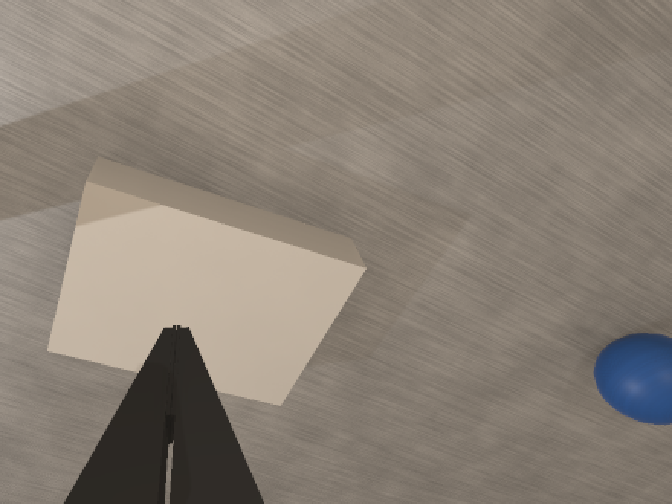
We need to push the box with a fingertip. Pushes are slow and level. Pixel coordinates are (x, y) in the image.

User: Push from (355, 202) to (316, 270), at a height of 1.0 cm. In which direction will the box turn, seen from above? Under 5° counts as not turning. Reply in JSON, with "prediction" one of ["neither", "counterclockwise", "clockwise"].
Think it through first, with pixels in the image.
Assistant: In the image, it goes mostly down.
The center of mass is at (199, 294). Projected to the push's height, it's at (199, 288).
The push's line passes right of the center of mass.
Pushing down, right of the center of mass, turns it clockwise.
Answer: {"prediction": "clockwise"}
